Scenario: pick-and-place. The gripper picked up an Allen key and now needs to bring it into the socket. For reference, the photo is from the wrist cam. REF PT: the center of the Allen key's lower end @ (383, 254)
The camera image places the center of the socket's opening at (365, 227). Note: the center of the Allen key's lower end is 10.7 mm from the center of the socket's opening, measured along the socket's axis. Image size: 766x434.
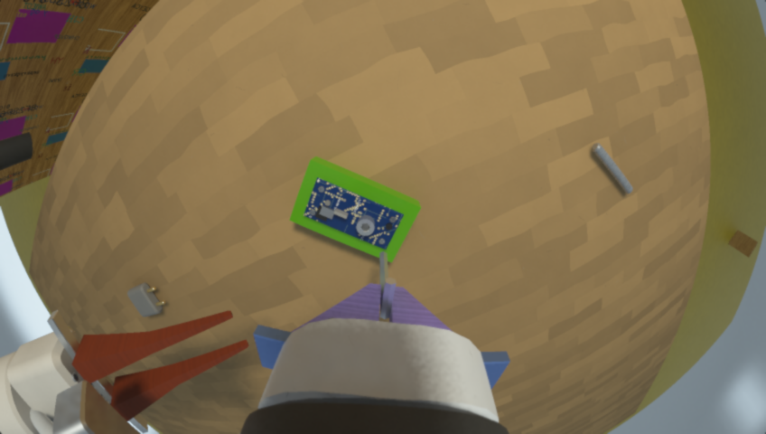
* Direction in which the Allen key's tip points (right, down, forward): [-0.02, -0.39, 0.92]
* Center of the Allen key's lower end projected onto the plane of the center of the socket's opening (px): (383, 246)

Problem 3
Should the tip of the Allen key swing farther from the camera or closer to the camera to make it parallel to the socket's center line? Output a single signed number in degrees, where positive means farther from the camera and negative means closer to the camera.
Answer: 2

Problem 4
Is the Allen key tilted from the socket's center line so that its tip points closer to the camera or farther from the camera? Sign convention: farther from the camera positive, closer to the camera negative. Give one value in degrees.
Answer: -2

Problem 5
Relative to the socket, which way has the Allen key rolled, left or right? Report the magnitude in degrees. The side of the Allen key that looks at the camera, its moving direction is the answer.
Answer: Unclear from this view: probably between 42° left and 10° left. I'd look again from closer, or from another side.

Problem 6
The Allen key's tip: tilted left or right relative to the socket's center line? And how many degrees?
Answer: Left, 2°

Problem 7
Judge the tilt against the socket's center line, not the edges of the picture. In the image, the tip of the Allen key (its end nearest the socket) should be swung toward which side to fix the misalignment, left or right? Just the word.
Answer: right

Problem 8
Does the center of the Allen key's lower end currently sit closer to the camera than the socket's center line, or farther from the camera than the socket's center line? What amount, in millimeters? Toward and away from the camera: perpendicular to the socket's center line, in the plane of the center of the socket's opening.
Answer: Farther, 12 mm

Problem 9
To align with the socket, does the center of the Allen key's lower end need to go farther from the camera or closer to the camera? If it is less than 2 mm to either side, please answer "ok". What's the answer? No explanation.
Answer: Closer
